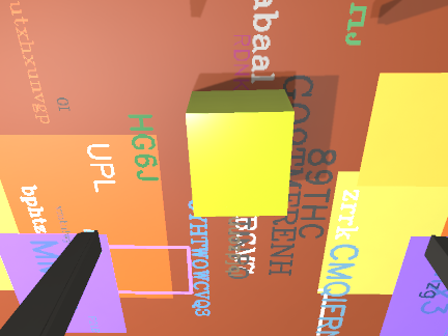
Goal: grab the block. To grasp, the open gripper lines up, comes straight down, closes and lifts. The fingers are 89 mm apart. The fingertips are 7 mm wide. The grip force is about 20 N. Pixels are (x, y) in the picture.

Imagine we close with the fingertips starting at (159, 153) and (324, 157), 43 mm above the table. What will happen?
The fingers miss it, and close on air.
